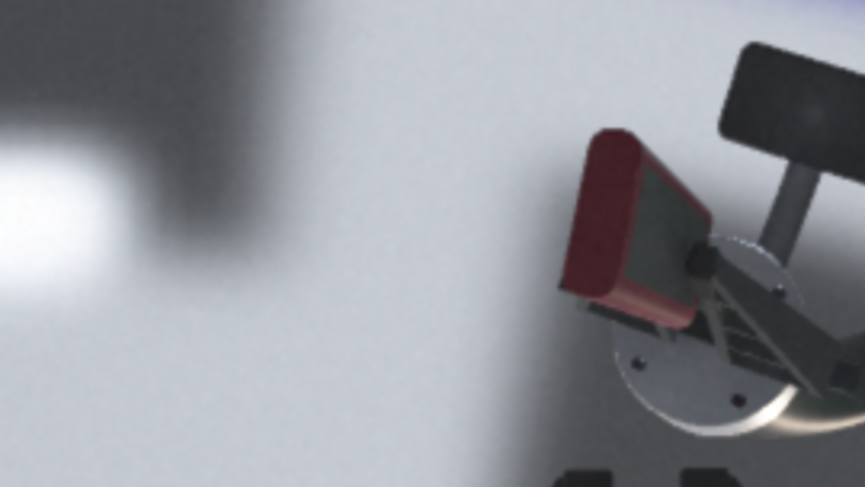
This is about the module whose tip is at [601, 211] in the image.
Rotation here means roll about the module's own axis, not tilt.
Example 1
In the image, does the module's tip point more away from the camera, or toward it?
Toward
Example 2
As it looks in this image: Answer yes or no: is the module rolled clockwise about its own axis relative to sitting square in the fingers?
No
